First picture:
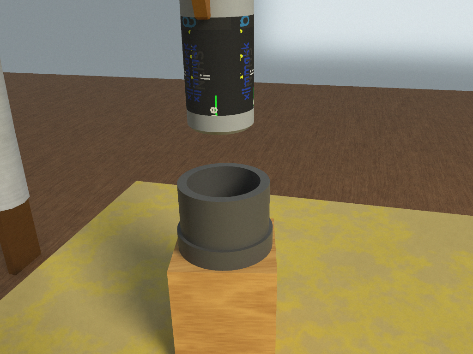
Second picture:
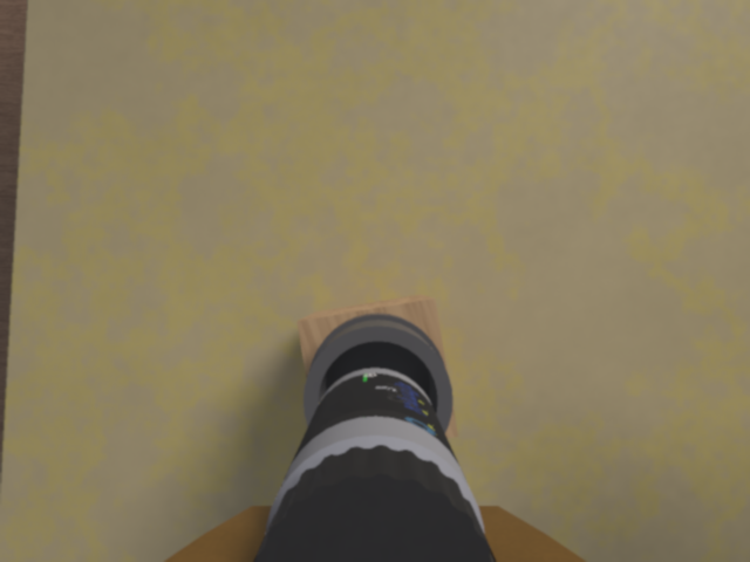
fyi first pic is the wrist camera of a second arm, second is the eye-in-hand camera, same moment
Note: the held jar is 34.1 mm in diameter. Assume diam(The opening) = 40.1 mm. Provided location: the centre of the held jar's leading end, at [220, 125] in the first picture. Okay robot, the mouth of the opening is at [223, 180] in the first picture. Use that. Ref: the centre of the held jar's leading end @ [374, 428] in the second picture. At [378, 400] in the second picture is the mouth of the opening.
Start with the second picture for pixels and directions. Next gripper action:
It's lined up and straight, so slide it straight in.
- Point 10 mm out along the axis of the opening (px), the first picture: [222, 163]
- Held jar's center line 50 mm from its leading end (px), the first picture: [217, 23]
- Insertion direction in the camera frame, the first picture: [0.02, 0.91, 0.41]
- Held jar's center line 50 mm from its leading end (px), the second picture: [374, 503]
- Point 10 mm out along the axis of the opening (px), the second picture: [378, 407]
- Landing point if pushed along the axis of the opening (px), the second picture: [374, 402]
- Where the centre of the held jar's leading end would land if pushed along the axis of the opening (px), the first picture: [222, 179]
